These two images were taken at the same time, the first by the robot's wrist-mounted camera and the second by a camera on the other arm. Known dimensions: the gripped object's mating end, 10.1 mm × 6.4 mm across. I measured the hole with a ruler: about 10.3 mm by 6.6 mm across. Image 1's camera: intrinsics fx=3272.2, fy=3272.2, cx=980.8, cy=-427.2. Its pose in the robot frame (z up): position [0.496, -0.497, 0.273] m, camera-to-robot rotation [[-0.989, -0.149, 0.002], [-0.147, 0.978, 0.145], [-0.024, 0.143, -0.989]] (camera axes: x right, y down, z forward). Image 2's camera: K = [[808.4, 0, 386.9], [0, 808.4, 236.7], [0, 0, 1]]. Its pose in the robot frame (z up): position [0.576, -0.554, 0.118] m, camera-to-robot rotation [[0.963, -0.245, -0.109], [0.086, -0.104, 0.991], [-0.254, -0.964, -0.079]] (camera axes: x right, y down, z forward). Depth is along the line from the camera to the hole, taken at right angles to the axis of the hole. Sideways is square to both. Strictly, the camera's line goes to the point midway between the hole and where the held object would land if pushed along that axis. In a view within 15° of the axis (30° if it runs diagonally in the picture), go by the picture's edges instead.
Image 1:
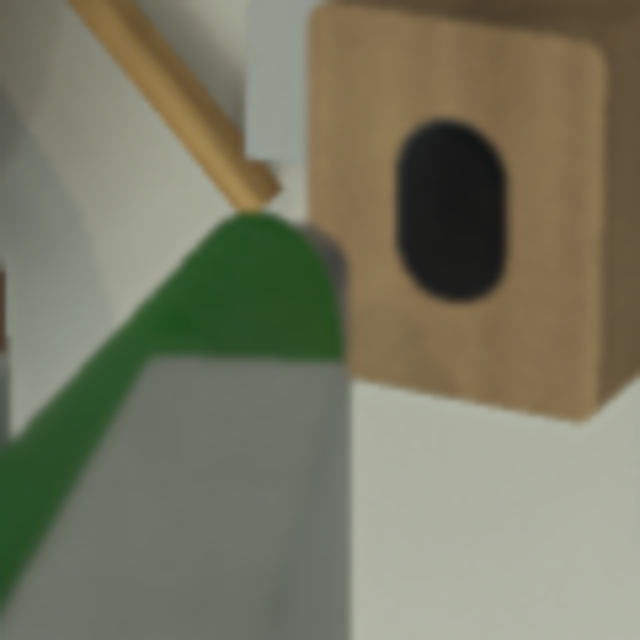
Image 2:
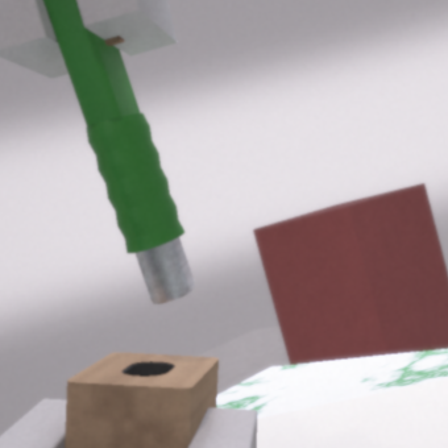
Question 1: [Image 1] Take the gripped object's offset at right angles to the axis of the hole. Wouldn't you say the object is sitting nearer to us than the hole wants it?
No
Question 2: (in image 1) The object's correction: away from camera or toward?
Toward the camera.
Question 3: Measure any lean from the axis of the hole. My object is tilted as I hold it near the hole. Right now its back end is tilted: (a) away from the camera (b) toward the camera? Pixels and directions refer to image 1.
b
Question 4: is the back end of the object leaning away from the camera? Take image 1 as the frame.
no
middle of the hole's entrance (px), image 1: (451, 211)
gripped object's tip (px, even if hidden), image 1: (291, 311)
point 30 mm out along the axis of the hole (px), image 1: (144, 417)
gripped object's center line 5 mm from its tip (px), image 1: (271, 338)
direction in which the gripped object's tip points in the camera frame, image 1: [0.00, -0.05, 1.00]
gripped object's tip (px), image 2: (174, 294)
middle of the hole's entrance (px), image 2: (149, 368)
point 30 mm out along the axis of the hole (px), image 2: (156, 180)
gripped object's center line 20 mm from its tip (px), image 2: (134, 175)
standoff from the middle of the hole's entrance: 11.8 mm
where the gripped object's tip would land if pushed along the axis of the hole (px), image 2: (171, 366)
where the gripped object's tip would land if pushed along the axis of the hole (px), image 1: (402, 237)
